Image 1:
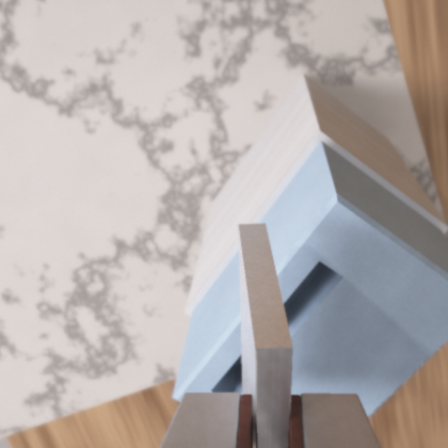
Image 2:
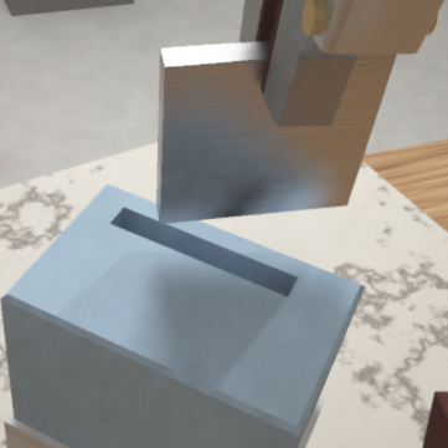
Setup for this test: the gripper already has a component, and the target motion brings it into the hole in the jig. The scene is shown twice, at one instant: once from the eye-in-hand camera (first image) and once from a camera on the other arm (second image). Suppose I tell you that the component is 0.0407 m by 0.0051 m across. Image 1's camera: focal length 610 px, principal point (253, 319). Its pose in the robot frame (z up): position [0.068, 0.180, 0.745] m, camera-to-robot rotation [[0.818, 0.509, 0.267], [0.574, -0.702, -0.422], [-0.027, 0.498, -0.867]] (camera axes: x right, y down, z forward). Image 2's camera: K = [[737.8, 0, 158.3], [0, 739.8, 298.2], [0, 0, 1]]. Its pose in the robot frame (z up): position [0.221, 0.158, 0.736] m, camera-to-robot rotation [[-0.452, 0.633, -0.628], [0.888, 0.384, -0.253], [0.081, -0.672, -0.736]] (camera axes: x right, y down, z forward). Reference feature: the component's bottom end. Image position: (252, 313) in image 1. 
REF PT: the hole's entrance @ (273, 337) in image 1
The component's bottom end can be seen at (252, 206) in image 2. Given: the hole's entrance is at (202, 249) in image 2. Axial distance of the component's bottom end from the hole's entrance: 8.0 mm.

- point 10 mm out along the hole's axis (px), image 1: (273, 361)
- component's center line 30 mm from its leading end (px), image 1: (267, 412)
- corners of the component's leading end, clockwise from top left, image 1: (238, 223), (265, 222), (265, 387), (242, 388)
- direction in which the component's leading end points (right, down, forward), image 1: [-0.08, -0.56, 0.82]
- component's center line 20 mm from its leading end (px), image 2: (264, 134)
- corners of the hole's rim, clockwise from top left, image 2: (123, 207), (298, 277), (287, 296), (109, 223)
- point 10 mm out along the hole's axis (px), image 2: (208, 214)
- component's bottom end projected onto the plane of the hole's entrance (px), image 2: (245, 234)
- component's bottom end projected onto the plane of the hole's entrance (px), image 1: (253, 295)
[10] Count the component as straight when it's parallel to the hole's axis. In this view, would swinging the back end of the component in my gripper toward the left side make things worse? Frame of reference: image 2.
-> Yes
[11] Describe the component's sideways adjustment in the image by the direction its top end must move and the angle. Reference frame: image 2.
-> Right, 2°
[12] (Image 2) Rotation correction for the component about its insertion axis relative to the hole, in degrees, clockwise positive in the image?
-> +36
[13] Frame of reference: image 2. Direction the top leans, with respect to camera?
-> Toward the camera.
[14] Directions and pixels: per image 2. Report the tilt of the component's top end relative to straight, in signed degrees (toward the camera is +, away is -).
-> +7°
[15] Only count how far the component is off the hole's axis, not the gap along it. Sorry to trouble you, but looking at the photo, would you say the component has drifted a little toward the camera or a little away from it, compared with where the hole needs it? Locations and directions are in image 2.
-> away
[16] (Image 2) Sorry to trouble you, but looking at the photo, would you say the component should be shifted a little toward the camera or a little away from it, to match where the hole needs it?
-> toward
